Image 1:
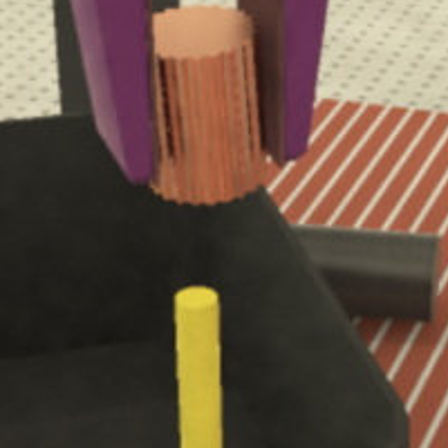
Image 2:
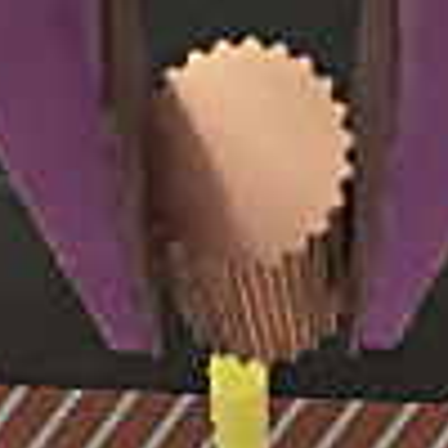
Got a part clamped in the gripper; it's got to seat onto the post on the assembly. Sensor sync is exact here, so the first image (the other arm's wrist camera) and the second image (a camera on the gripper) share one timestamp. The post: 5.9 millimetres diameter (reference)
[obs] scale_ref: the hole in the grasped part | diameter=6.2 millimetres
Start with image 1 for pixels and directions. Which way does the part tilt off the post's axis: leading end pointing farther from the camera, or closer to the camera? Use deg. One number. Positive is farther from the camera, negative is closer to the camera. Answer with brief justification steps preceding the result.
Leading end at (208, 174)
20 mm back along its center line: (195, 39)
If it were straight, that would be at (204, 33)
The difference has a component of 4.8 px closer to the camera
At about 2.65 px/mm, that's 4.8 / 2.65 = 1.8 mm
Its tail end leans asin(1.8 / 20) = 5° that way, so its leading end points farther from the camera
Final answer: 5
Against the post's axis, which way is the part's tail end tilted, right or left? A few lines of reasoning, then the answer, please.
Leading end at (208, 174)
20 mm back along its center line: (195, 39)
If it were straight, that would be at (204, 33)
The difference has a component of 9.4 px left
At about 7.73 px/mm, that's 9.4 / 7.73 = 1.2 mm
Its tail end leans asin(1.2 / 20) = 3° that way, so its leading end points right
Final answer: Left
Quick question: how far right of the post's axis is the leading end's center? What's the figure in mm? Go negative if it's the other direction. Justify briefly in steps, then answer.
Leading end at (208, 174), post at (196, 297)
Gap along the axis ≈ 17.9 mm
Pushed straight on, it lands at (211, 290)
Its miss has a component of 15.4 px right
Scale that way ≈ 7.12 px/mm
Offset = 15.4 / 7.12 = 2.2 mm
Final answer: 2.2
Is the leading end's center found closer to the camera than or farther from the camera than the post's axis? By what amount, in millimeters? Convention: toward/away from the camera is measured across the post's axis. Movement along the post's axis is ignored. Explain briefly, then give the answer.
Image 1: leading end at (208, 174), post at (196, 297)
Image 2: leading end at (264, 272), post at (238, 369)
Let g be the gap along the axis, d the offset away from image 1's camera, and s the offset to the right in image 1
s ≈ 2.2 mm
In image 1 it looks 16.7 mm out along the axis: 0.88 g + 0.47 d = 16.7
In image 2 it looks 7.8 mm out along the axis: 0.38 g + 0.88 d - 0.28 s = 7.8
Solving: g = 18.0 mm, d = 1.8 mm
Final answer: Farther, 1.8 mm
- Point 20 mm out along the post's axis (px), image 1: (192, 166)
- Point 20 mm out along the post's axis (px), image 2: (234, 275)
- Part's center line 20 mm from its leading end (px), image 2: (242, 163)
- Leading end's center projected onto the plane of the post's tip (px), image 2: (263, 356)
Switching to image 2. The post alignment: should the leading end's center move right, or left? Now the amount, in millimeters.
Left, 2.6 mm
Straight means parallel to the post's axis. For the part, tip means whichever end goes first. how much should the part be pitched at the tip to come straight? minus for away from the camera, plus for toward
+4°
